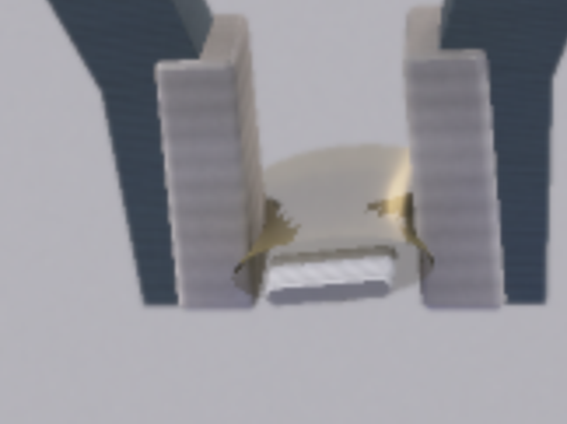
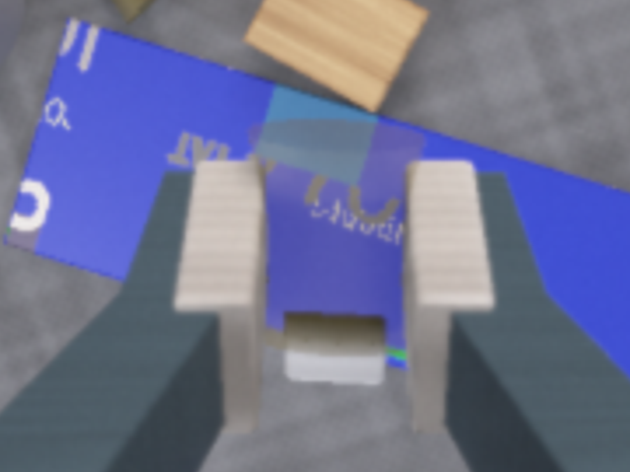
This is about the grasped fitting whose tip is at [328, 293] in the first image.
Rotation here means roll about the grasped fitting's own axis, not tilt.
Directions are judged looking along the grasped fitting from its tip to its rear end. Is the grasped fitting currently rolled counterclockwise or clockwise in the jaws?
Counterclockwise
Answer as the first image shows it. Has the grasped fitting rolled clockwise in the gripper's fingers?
No
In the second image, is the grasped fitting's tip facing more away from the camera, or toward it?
Away
